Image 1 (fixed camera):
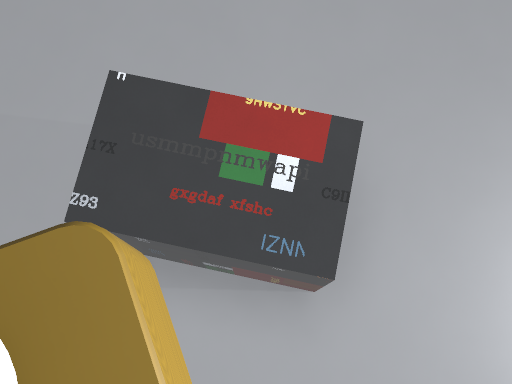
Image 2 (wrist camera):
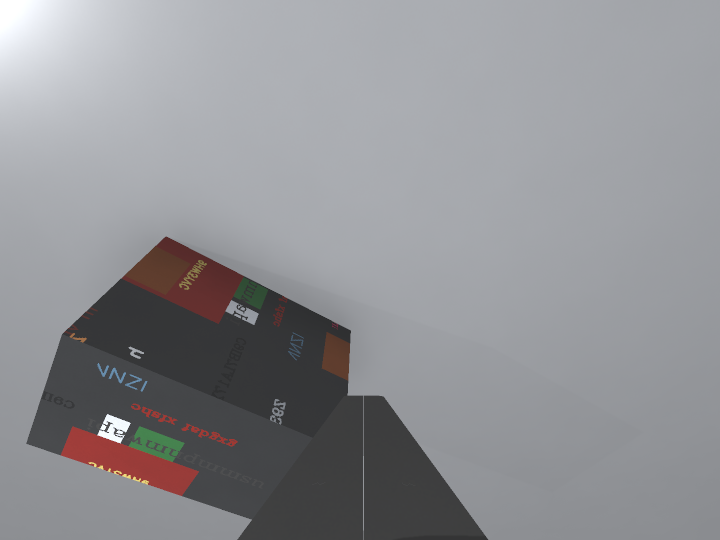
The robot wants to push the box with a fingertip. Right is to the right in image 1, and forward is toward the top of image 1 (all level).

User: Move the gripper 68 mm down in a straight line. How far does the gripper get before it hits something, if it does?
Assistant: All the way
